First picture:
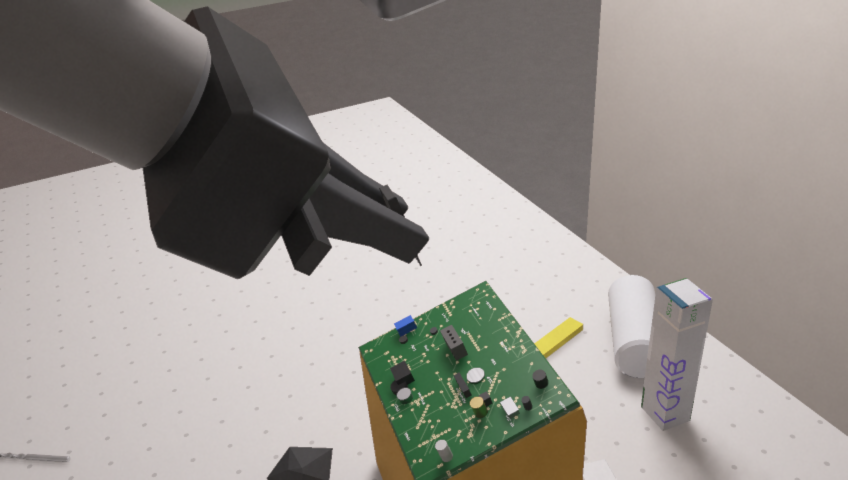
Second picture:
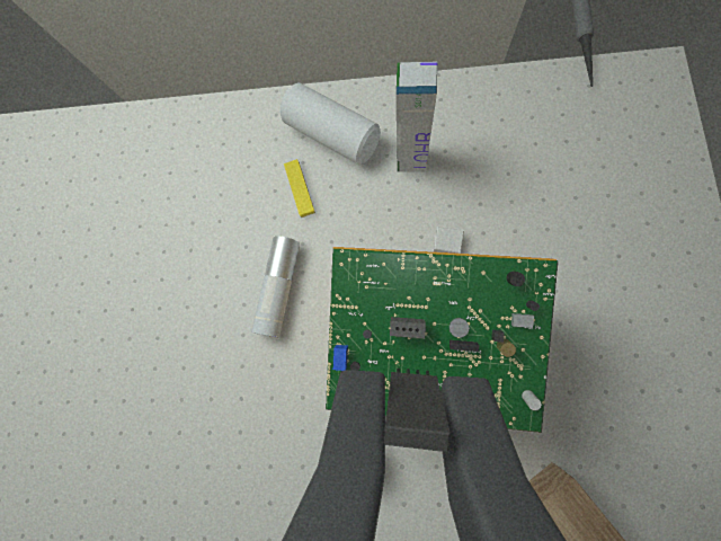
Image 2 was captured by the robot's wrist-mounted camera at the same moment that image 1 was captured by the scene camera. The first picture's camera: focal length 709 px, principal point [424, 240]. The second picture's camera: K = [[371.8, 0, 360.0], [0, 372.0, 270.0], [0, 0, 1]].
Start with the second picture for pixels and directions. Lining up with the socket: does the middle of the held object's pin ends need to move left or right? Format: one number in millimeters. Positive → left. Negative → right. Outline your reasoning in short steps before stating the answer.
Leading end at [412, 370], socket at [407, 329]
Gap along the axis ≈ 46.1 mm
Pushed straight in, it lands at [410, 329]
Its miss has a component of 3.3 px right
Scale that way ≈ 2.6 px/mm
Offset = 3.3 / 2.6 = 1.3 mm
Final answer: +1.3

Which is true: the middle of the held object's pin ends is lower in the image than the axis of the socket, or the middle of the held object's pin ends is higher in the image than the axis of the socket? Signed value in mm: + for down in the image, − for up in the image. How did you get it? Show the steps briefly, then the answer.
Leading end at [412, 370], socket at [407, 329]
Gap along the axis ≈ 46.1 mm
Pushed straight in, it lands at [410, 329]
Its miss has a component of 0.0 px down in the image
Scale that way ≈ 2.54 px/mm
Offset = 0.0 / 2.54 = 0.0 mm
Final answer: 0.0

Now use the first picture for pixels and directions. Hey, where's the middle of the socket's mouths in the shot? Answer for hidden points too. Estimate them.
[451, 336]

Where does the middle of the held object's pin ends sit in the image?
[417, 260]

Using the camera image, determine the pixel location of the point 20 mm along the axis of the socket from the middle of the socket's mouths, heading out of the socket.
[437, 304]

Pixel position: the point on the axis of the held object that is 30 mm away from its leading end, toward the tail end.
[391, 201]

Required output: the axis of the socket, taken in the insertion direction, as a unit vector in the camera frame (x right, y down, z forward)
[0.32, 0.75, 0.58]

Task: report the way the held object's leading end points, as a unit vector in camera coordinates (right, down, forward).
[0.32, 0.75, 0.58]

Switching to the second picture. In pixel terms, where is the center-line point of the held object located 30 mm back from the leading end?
[415, 426]

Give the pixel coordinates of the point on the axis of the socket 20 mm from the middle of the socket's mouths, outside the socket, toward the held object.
[407, 343]

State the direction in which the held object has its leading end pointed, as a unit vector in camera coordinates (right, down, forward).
[0.12, -0.08, 0.99]

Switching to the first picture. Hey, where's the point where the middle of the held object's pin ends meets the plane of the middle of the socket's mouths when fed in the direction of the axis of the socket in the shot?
[452, 338]

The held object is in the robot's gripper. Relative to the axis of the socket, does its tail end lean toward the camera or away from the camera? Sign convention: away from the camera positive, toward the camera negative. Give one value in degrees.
0
